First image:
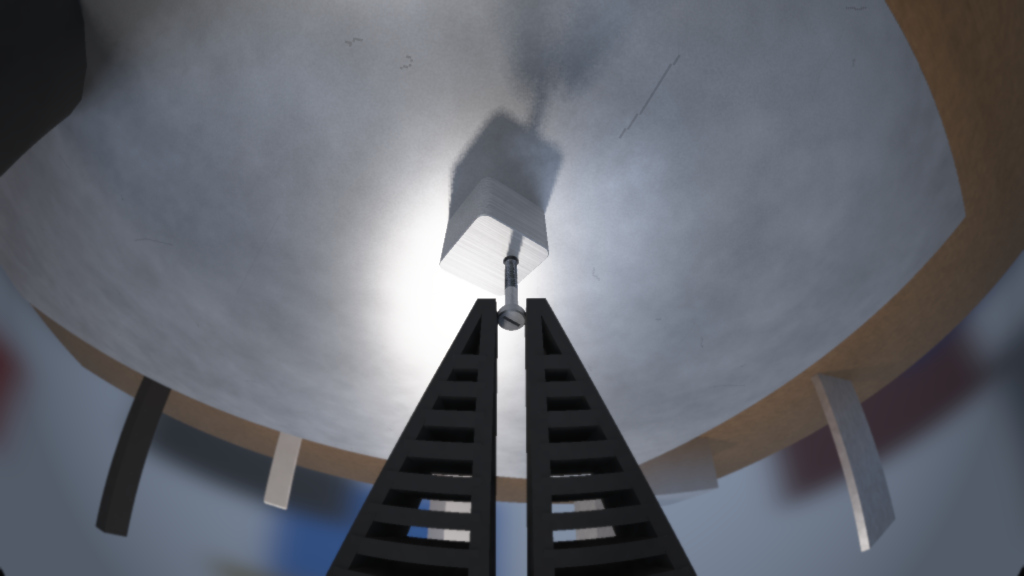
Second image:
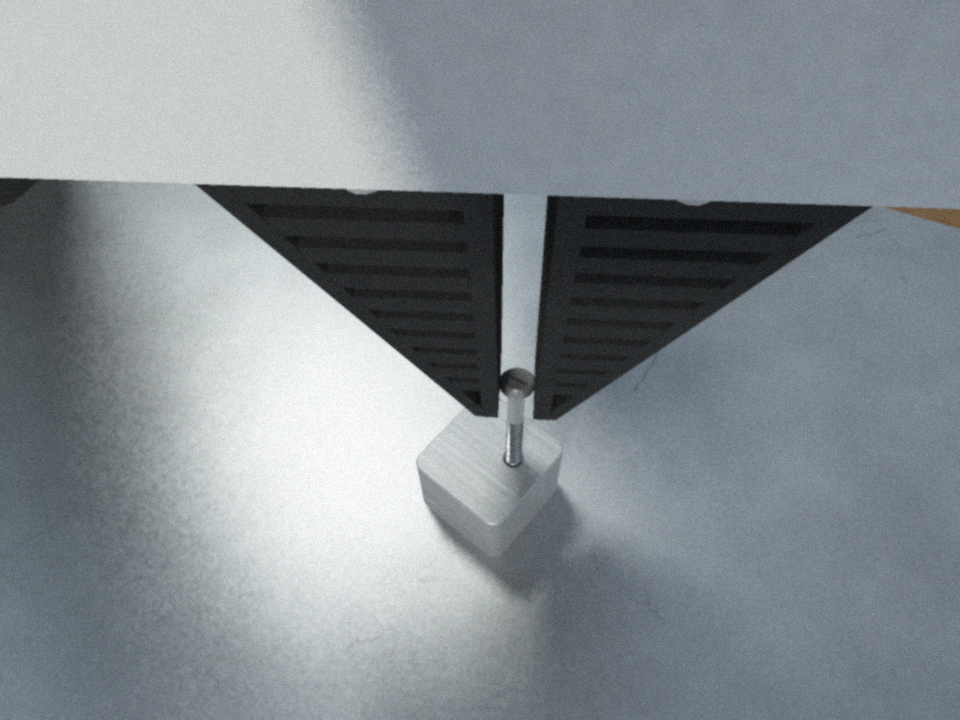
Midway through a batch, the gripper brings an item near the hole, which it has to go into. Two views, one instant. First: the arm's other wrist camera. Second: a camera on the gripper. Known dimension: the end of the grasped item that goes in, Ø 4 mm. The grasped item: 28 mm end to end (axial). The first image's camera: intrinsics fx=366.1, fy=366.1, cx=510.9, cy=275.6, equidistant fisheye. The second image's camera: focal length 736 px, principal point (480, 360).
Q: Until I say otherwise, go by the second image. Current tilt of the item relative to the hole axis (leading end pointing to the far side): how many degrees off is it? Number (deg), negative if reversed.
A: -12
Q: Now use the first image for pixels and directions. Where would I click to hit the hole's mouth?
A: (511, 261)
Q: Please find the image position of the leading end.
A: (510, 263)
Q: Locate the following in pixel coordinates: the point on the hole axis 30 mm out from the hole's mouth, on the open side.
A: (510, 339)
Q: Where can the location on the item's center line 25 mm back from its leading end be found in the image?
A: (511, 314)
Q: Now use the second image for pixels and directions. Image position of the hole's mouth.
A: (513, 457)
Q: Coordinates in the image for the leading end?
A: (513, 459)
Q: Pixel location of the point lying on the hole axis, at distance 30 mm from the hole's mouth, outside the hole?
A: (516, 392)
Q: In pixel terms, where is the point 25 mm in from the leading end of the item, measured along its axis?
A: (516, 387)
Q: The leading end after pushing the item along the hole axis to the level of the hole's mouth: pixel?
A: (513, 460)
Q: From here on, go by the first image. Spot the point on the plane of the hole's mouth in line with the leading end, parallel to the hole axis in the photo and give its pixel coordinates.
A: (510, 262)
